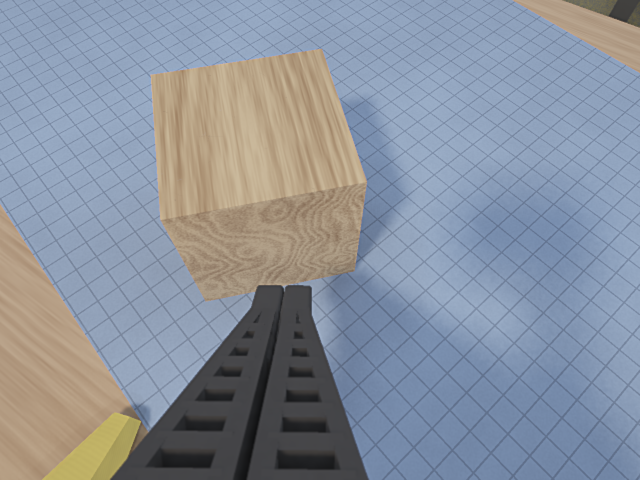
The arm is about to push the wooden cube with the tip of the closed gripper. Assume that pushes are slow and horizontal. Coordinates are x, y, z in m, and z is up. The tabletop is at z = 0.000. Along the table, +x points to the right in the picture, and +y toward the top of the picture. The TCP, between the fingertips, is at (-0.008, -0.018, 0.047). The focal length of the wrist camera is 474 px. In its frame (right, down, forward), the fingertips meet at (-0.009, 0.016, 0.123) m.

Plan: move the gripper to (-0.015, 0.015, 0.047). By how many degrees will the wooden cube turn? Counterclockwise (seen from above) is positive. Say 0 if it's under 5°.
0

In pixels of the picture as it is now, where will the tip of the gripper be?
(263, 197)

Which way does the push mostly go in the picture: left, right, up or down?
up

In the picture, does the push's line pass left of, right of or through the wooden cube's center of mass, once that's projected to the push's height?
Through it

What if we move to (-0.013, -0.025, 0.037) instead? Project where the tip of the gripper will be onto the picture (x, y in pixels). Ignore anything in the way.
(269, 337)

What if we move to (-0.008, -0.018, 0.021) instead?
(290, 334)

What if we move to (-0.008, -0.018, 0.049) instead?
(284, 298)
